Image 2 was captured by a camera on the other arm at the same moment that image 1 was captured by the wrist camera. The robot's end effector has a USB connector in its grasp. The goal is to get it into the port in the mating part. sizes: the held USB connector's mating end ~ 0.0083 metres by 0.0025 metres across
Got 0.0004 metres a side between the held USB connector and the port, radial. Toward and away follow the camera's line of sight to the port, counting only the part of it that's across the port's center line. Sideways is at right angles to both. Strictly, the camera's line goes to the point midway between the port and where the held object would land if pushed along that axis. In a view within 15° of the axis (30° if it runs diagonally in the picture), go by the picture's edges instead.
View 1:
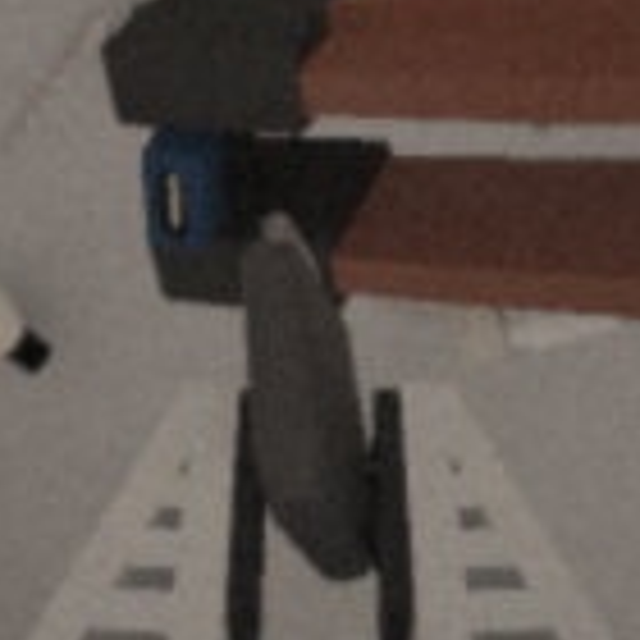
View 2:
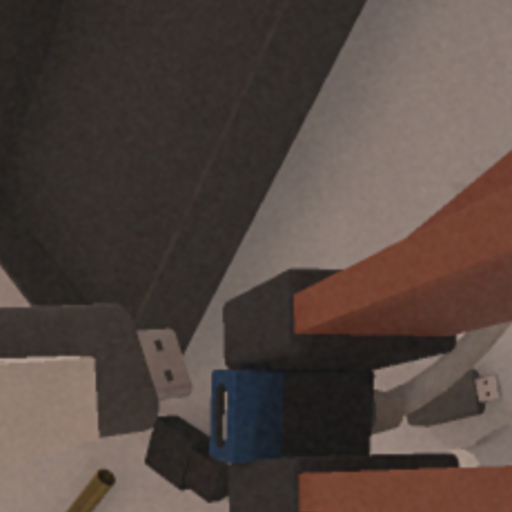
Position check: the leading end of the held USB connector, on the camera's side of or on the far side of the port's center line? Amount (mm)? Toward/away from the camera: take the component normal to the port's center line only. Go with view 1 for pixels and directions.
Camera's side, 13.5 mm
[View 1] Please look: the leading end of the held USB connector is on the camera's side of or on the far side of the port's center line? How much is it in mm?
Camera's side, 13.5 mm
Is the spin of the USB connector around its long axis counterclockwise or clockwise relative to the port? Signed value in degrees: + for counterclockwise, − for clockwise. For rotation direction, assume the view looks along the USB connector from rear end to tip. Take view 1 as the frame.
24
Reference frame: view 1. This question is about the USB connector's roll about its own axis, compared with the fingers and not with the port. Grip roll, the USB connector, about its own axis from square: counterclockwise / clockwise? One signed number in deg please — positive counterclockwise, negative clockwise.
24
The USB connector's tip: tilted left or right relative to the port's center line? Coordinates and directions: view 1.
Left
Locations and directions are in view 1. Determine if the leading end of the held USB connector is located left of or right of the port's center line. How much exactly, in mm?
Right, 12.1 mm
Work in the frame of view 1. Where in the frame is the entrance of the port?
[172, 205]
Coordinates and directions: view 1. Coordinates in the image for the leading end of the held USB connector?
[290, 244]
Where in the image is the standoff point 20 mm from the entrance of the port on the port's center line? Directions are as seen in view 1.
[109, 320]
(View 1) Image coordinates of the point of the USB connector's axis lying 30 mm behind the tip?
[320, 503]
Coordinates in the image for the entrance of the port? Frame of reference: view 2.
[220, 416]
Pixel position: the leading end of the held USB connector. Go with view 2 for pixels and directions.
[178, 362]
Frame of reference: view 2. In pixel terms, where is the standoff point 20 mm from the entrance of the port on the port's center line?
[85, 419]
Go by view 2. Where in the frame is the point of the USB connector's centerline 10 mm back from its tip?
[111, 369]
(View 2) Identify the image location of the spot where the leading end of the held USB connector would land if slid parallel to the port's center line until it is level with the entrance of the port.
[286, 362]
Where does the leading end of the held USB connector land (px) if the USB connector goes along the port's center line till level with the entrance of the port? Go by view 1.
[321, 160]
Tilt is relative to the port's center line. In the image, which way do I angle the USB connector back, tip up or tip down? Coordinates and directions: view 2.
Tip down
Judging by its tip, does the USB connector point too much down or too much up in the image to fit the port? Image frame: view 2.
up
